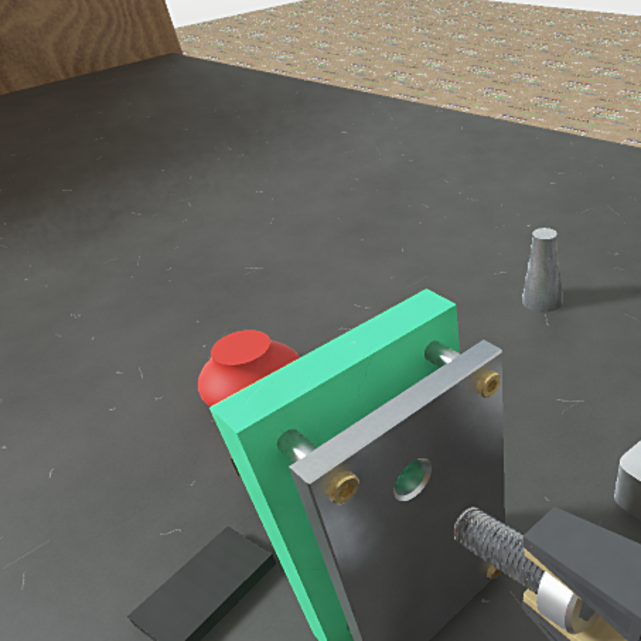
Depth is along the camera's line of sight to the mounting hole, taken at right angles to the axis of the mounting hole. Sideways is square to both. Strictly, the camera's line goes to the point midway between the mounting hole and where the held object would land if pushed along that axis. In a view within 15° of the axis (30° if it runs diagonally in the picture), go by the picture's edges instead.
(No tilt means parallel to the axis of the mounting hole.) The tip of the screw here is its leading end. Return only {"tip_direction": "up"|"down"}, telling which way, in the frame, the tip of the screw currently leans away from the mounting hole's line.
{"tip_direction": "down"}
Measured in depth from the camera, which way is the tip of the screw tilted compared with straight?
Away from the camera
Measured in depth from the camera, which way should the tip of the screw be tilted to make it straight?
Toward the camera
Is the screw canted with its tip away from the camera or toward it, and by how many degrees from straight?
Tip away from the camera, 11°
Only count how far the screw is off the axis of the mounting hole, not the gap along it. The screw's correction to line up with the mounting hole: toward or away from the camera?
Toward
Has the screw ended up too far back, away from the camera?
Yes
